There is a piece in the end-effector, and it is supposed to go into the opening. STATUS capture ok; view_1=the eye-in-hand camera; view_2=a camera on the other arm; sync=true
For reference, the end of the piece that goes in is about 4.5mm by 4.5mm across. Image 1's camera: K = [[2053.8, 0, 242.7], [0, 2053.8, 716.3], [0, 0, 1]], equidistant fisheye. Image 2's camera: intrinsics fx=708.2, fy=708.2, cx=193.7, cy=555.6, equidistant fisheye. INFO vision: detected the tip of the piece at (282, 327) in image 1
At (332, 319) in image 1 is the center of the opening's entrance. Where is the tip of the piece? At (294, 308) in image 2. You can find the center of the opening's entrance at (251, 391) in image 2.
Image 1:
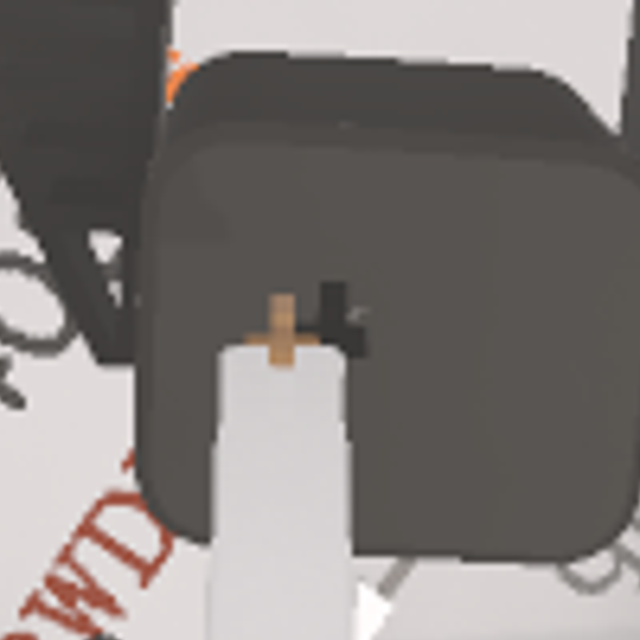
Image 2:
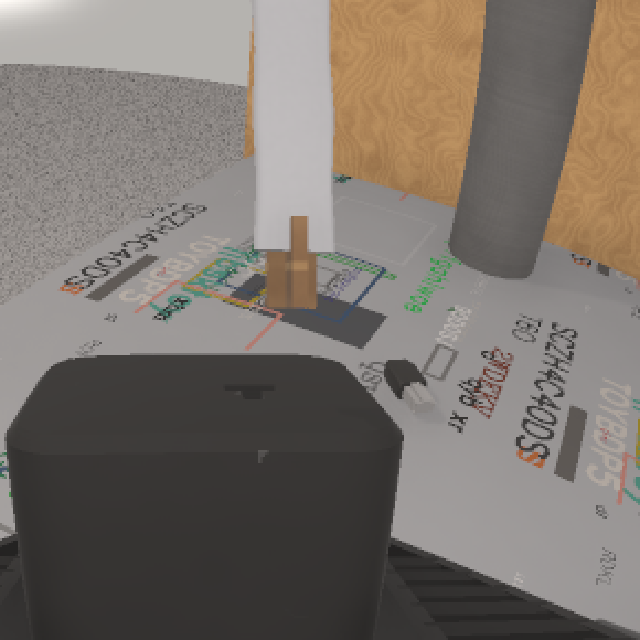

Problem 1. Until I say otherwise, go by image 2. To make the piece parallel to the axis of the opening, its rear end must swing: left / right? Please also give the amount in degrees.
right, 1 deg
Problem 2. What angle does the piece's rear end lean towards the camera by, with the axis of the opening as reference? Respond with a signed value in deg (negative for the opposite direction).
-9
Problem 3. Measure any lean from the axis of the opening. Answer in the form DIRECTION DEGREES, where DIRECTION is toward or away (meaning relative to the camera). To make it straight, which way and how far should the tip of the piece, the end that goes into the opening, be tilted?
away 9
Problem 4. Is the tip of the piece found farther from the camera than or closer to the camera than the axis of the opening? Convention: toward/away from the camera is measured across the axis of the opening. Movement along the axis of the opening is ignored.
closer
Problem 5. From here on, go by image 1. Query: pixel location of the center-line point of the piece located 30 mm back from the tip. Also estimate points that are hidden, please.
(281, 578)
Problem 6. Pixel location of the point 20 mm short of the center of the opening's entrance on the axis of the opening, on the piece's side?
(342, 409)
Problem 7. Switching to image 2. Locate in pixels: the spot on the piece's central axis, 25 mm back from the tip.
(292, 49)
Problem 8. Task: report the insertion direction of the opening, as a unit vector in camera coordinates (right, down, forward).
[0.00, 0.87, 0.49]
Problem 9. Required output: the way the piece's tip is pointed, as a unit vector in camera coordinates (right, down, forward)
[0.01, 0.94, 0.35]
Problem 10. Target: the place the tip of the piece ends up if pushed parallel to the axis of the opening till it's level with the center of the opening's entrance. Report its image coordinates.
(290, 397)
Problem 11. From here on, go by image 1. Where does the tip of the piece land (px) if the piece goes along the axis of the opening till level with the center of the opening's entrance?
(281, 293)
